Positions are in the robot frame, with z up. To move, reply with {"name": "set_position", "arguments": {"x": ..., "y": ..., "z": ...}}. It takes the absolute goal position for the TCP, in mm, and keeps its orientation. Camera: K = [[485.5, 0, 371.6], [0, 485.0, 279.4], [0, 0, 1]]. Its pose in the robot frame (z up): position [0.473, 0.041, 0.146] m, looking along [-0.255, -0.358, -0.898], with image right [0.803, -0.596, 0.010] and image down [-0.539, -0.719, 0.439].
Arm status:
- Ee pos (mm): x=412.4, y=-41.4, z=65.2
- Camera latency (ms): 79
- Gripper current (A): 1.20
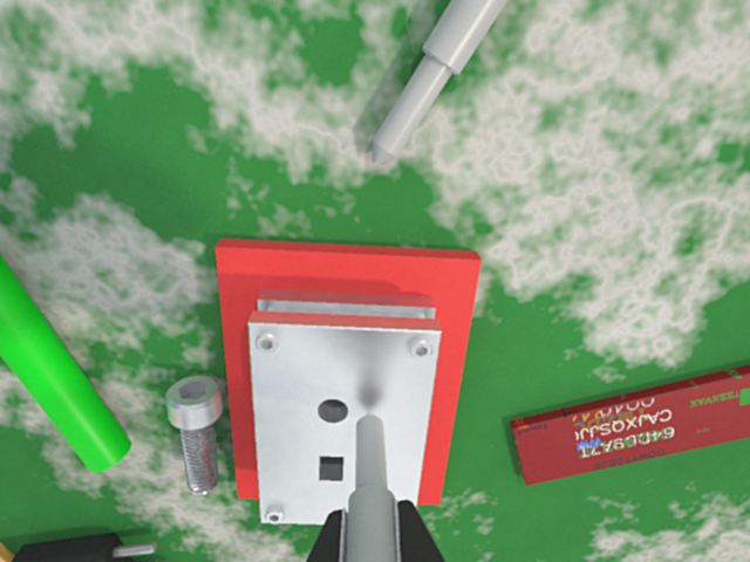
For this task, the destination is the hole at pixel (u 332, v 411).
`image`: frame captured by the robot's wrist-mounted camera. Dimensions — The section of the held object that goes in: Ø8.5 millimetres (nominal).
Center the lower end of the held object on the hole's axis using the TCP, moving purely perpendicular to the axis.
{"name": "set_position", "arguments": {"x": 403.2, "y": -34.5, "z": 65.2}}
